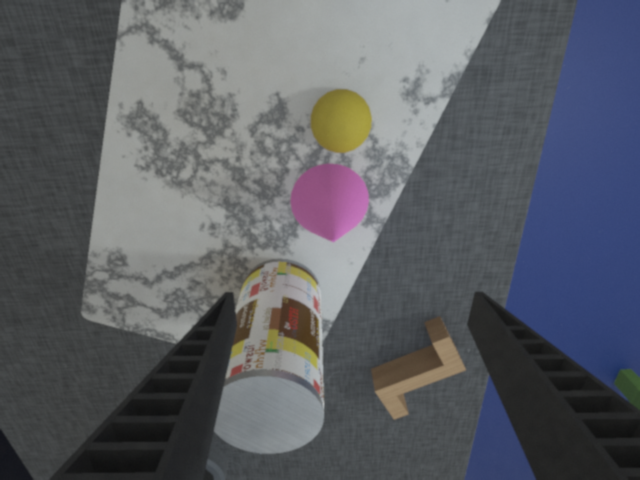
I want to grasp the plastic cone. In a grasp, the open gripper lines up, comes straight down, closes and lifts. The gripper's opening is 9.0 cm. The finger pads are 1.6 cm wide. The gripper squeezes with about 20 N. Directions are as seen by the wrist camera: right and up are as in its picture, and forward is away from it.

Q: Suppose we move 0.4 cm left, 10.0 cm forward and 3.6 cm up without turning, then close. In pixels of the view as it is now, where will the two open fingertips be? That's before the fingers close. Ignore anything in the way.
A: (262, 224) and (403, 224)

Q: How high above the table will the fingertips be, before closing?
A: 4.6 cm

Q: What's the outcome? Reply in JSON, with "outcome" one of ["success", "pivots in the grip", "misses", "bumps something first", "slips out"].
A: {"outcome": "success"}
